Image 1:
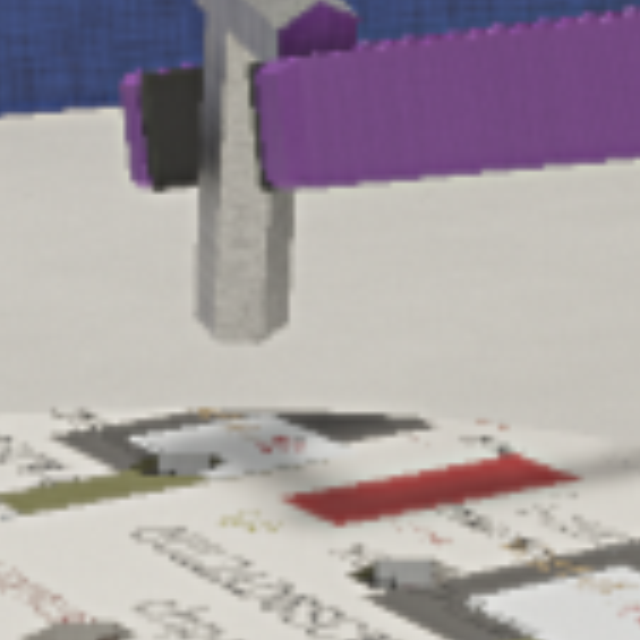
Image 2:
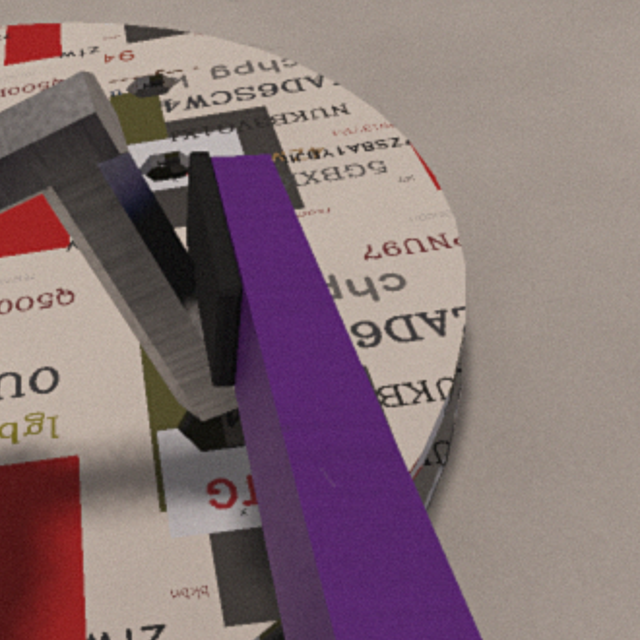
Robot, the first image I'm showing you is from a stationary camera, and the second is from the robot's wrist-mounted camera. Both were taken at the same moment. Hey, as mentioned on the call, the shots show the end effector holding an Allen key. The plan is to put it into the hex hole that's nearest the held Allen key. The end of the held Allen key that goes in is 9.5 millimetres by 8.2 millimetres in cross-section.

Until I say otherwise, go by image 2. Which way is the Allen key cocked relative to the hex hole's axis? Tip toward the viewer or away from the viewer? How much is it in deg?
1 degree toward
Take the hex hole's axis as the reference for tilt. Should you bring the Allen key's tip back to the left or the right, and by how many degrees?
The left, 19°
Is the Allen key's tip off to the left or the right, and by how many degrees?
The right, 19°
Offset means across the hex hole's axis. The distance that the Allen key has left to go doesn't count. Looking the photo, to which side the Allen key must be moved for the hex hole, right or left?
Left
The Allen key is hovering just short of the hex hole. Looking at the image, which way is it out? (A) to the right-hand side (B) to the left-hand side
A
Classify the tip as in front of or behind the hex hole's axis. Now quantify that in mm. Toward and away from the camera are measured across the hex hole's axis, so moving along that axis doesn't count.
8 mm in front
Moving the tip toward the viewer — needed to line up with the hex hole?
No
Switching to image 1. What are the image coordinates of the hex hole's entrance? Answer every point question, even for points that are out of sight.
(178, 464)
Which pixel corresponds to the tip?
(240, 325)
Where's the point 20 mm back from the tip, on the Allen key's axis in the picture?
(249, 146)
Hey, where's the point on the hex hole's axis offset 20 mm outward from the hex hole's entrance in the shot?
(165, 268)
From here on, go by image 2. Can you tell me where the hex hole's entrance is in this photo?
(217, 422)
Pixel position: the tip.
(219, 391)
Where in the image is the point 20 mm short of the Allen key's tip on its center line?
(139, 260)
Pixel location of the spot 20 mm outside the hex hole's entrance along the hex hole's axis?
(202, 299)
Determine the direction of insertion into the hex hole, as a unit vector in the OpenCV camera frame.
[0.17, 0.80, 0.57]
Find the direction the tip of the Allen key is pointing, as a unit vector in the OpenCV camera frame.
[0.48, 0.74, 0.48]
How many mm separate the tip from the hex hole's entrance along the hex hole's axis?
13 mm
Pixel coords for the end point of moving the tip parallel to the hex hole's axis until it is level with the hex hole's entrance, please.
(229, 470)
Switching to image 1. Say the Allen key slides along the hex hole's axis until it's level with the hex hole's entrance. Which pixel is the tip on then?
(248, 451)
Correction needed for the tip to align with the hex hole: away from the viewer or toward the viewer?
Toward
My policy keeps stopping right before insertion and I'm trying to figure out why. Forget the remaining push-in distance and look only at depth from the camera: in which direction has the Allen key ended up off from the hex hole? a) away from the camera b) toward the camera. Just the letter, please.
a
